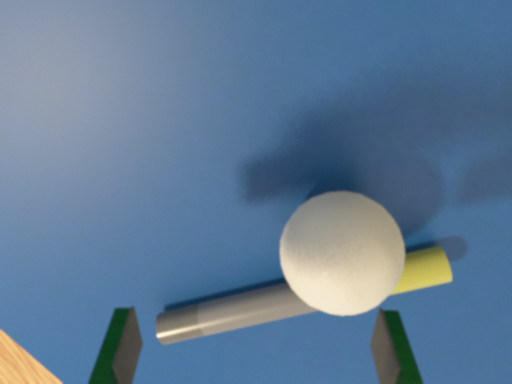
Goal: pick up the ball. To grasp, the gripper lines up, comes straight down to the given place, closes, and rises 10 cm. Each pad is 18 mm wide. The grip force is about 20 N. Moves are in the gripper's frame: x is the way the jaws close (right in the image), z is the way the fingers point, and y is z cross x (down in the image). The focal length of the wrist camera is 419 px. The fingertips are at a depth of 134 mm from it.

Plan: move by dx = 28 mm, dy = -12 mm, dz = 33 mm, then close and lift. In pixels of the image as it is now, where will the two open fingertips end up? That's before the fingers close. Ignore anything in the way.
(230, 230) and (434, 232)

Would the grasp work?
Yes

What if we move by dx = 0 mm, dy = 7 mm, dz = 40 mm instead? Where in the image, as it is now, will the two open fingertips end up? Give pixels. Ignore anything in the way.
(165, 255) and (348, 256)

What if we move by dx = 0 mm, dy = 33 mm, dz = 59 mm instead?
(178, 268) and (335, 269)

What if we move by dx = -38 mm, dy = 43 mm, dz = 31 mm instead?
(83, 330) and (254, 332)

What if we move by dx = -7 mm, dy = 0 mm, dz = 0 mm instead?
(116, 324) and (351, 326)

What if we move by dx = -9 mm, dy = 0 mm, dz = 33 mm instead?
(135, 253) and (330, 255)

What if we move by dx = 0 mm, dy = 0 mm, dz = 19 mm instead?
(151, 280) and (361, 282)
